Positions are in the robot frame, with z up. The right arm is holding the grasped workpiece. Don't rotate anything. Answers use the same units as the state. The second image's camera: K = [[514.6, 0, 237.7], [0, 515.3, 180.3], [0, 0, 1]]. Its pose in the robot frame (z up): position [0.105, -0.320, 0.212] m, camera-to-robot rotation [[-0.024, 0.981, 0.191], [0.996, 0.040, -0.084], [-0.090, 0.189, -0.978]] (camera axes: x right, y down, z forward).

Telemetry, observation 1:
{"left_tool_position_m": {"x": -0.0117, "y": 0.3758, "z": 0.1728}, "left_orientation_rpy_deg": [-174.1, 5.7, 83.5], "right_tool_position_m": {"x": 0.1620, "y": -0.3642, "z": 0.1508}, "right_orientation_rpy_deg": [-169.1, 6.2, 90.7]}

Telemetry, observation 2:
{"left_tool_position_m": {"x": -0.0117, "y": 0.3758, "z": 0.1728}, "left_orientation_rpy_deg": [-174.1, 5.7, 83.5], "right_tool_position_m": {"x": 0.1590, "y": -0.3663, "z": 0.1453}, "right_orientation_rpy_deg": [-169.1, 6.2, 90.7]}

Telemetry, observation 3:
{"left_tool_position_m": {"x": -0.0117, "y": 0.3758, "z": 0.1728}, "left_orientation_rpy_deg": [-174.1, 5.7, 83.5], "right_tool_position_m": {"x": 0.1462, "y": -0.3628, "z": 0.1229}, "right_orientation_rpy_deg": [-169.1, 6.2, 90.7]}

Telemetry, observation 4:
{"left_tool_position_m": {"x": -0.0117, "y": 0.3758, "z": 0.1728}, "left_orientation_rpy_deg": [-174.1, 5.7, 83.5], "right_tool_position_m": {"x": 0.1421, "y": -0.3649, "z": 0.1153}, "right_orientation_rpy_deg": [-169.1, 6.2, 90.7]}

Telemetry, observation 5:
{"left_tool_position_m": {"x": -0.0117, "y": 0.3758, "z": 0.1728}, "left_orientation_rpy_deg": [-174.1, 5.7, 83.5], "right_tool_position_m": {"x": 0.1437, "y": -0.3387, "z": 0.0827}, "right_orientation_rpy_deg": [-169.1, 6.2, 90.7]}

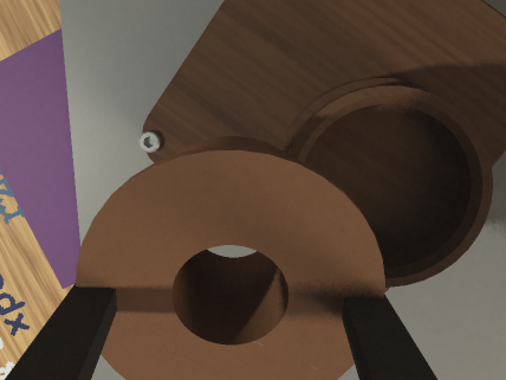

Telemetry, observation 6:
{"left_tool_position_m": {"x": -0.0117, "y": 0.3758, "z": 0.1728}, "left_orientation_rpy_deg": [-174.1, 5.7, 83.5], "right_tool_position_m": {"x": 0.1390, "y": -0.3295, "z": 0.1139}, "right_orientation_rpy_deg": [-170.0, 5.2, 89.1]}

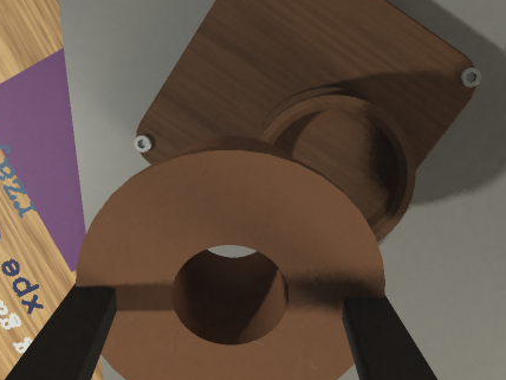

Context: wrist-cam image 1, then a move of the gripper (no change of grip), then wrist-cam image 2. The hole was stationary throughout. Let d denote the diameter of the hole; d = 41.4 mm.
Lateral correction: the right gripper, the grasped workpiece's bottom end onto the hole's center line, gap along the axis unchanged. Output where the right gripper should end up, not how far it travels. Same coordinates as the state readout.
{"x": 0.1372, "y": -0.3037, "z": 0.1139}
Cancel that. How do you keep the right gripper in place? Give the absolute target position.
{"x": 0.1390, "y": -0.3295, "z": 0.1139}
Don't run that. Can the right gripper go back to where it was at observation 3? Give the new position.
{"x": 0.1462, "y": -0.3628, "z": 0.1229}
